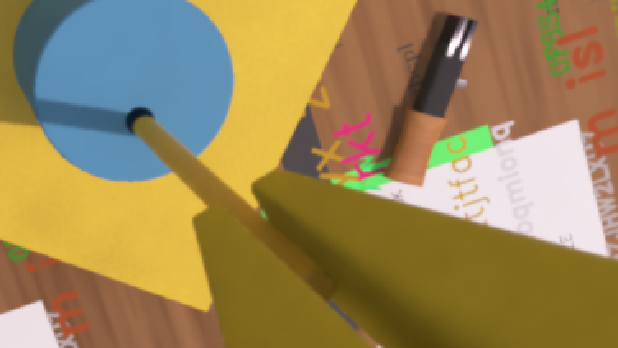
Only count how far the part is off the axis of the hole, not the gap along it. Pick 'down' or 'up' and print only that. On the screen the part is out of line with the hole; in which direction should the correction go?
up

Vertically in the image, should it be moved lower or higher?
Higher

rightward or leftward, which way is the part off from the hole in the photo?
rightward

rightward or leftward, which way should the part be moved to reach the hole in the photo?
leftward
